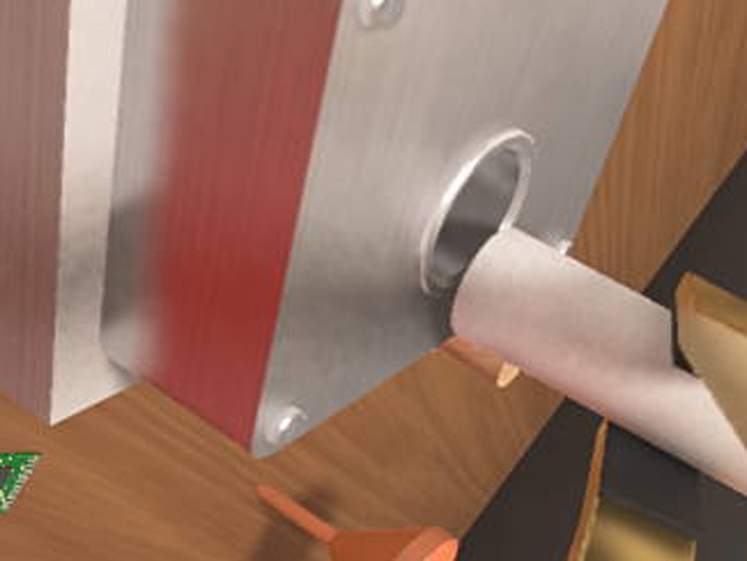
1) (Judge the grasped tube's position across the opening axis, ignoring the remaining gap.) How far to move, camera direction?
8.0 mm toward the camera.

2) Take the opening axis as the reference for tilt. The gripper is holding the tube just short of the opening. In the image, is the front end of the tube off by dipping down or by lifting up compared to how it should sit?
down

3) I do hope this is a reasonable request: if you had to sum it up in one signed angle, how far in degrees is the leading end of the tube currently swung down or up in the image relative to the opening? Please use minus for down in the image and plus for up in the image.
-4°

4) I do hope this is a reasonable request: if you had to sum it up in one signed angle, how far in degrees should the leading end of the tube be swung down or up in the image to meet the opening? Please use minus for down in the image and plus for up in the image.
+4°

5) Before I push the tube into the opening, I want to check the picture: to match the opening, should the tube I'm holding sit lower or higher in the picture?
higher
